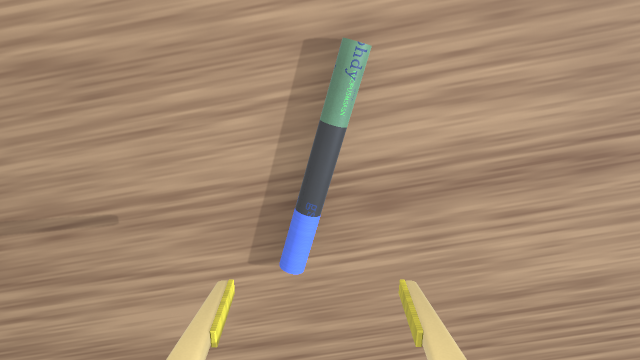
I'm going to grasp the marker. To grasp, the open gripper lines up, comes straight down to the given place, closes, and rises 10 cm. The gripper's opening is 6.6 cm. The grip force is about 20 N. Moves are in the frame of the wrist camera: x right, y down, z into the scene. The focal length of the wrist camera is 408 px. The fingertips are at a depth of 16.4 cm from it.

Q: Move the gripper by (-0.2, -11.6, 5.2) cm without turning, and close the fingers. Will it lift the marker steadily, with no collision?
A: Yes

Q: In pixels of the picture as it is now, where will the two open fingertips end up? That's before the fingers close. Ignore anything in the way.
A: (251, 41) and (375, 41)
